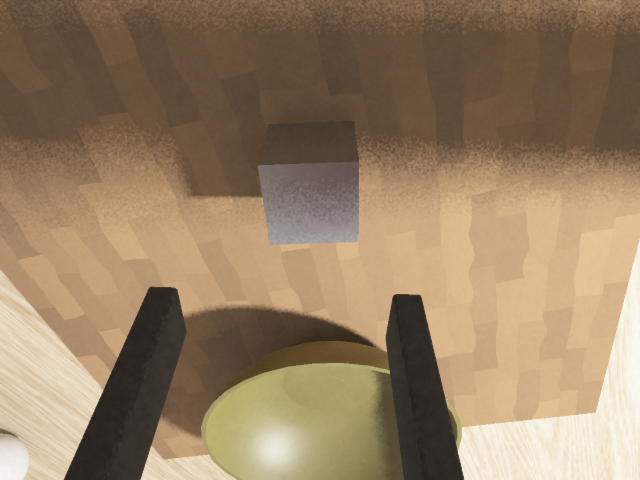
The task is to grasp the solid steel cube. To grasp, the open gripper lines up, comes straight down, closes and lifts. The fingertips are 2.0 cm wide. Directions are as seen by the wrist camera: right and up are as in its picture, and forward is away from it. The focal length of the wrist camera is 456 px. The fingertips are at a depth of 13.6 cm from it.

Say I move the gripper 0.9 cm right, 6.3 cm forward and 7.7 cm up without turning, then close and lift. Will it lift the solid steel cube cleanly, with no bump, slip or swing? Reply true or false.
false

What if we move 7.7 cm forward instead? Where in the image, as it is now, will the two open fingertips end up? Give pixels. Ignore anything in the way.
[232, 284] and [363, 288]

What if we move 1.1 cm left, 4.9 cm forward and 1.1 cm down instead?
[191, 317] and [342, 322]
